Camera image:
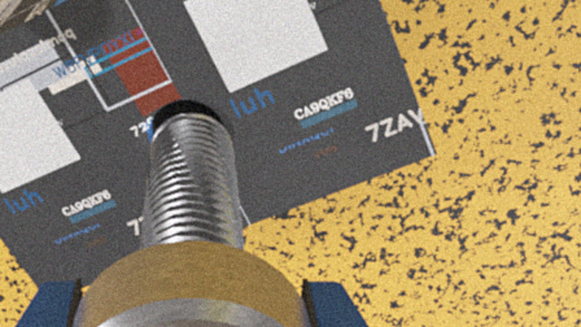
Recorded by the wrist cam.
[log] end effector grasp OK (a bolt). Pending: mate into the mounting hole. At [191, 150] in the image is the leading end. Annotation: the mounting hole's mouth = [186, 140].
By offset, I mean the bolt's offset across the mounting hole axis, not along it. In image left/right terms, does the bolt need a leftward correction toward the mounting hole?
Yes
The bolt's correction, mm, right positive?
-1 mm
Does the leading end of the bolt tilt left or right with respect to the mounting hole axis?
left
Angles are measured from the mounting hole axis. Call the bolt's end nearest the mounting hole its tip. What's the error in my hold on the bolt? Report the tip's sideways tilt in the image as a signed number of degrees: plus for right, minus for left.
-4°
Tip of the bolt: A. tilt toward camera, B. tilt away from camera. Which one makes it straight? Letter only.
A
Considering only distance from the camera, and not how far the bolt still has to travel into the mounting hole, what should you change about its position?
Move it farther from the camera
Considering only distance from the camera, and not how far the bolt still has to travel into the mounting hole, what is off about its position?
It is too close to the camera
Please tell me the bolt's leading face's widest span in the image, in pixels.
77
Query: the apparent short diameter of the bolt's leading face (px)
70
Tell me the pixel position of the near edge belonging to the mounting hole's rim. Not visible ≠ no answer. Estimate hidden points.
[192, 104]
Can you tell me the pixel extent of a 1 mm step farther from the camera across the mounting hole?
4.2
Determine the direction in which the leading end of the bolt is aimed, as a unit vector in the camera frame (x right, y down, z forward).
[0.00, -0.55, 0.84]
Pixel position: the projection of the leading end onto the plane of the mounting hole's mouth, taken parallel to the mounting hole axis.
[199, 104]
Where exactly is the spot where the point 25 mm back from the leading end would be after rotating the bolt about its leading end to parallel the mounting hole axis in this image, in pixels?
[179, 223]
